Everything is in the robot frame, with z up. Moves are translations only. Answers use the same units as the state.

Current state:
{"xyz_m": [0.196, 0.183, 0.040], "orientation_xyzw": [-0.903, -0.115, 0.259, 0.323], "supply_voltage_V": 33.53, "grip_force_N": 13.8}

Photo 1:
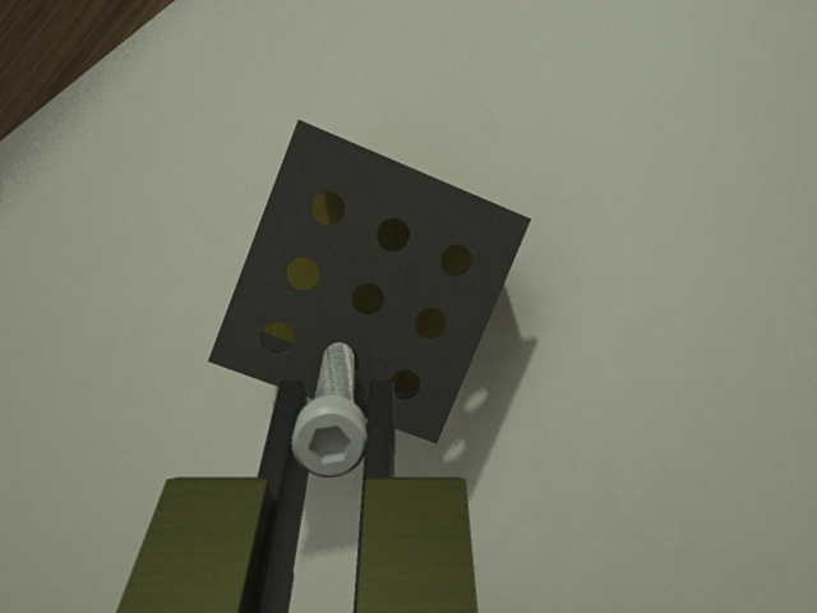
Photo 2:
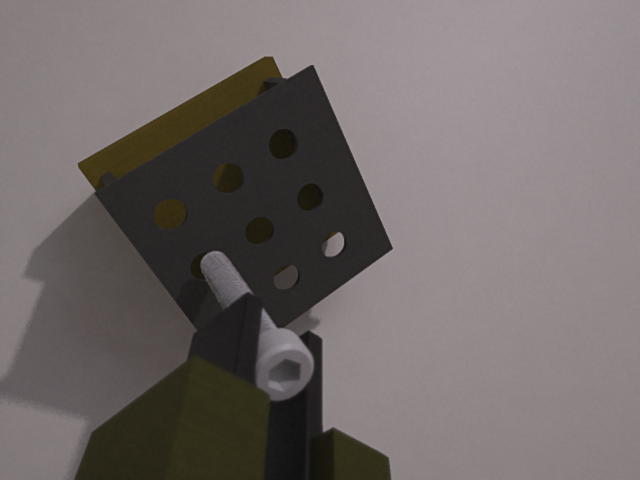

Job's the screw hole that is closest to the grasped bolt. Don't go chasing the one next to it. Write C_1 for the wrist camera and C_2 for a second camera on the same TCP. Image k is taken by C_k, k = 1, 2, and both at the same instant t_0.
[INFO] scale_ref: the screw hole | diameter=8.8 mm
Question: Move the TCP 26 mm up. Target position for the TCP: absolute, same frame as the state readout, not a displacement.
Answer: [0.196, 0.183, 0.066]
